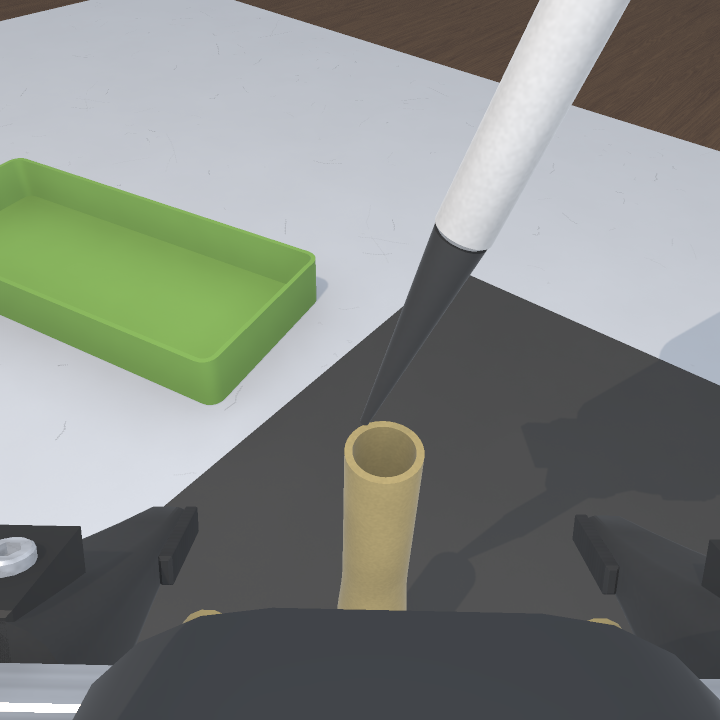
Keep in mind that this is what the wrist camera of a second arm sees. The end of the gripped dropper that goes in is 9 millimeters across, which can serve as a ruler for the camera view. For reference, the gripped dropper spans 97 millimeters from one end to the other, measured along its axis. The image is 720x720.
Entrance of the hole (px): [384, 451]
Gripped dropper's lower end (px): [364, 422]
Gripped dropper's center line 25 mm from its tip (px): [412, 328]
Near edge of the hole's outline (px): [383, 477]
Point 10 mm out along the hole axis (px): [387, 418]
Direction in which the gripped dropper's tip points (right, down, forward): [-0.33, 0.70, 0.63]

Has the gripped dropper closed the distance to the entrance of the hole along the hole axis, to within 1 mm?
No
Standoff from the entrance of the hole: 9.5 mm
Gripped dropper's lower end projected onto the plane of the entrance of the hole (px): [362, 452]

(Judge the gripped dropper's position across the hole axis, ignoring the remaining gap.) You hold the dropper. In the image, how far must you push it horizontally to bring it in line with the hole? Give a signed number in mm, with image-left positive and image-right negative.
-4.4 mm

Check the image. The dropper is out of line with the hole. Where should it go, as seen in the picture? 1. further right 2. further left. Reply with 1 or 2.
1

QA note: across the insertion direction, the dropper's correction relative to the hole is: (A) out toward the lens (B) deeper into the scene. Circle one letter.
B

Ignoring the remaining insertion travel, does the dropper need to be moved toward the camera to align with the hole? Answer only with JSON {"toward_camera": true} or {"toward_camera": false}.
{"toward_camera": false}

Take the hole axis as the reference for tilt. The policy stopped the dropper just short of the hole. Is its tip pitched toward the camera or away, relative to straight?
Its tip is pitched toward the camera.
